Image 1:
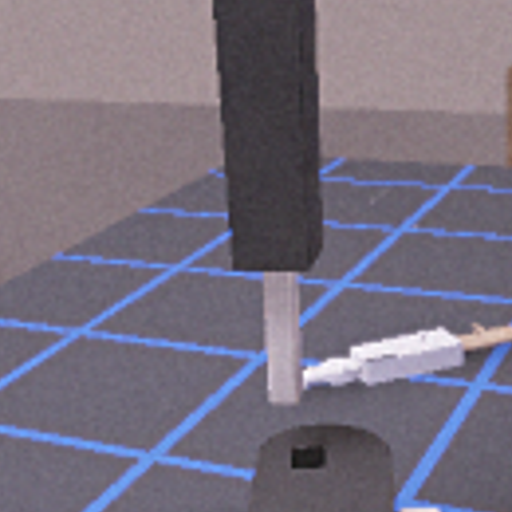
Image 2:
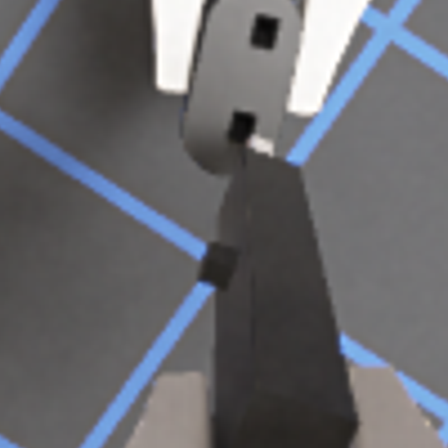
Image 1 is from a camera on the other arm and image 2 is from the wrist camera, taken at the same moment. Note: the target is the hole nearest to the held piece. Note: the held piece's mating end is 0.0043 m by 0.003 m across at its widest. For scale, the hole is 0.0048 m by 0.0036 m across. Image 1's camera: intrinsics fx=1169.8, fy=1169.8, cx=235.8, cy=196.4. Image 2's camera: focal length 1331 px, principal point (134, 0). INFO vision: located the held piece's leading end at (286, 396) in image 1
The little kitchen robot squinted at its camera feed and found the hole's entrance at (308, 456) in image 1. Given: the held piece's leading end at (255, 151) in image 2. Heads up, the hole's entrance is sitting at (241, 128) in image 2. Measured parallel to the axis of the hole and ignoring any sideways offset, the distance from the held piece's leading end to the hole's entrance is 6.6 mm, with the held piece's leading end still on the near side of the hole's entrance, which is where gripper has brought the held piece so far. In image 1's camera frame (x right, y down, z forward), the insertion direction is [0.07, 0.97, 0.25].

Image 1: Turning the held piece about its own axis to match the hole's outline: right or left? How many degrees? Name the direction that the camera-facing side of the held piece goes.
Unclear from this view: probably between 10° left and 28° right. A closer look or another angle would help.

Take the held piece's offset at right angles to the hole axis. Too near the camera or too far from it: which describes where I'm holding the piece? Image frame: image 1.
Too far from it.

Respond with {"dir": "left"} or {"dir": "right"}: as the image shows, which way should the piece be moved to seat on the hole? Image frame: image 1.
{"dir": "right"}

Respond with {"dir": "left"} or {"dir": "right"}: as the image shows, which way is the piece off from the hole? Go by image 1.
{"dir": "left"}

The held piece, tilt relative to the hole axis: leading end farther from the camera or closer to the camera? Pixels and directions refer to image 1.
closer

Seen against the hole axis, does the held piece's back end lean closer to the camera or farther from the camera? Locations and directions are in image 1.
farther
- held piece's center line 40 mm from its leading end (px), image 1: (267, 23)
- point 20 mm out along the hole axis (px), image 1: (298, 281)
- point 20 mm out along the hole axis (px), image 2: (247, 166)
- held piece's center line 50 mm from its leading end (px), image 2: (269, 301)
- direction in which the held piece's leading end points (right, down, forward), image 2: [0.06, -0.22, 0.97]
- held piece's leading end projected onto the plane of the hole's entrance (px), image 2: (253, 139)
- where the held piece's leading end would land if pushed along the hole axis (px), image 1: (289, 451)

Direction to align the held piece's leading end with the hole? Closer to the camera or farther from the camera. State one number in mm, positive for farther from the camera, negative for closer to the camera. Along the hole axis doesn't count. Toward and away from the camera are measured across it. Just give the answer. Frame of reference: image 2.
-1.9

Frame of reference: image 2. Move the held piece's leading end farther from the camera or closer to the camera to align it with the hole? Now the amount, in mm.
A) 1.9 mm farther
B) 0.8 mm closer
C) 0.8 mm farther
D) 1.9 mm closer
D

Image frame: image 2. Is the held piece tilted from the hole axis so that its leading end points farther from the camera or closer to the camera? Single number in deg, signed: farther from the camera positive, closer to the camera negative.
-3

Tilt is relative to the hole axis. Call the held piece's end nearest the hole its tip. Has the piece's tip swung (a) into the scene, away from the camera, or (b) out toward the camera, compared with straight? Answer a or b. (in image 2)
b
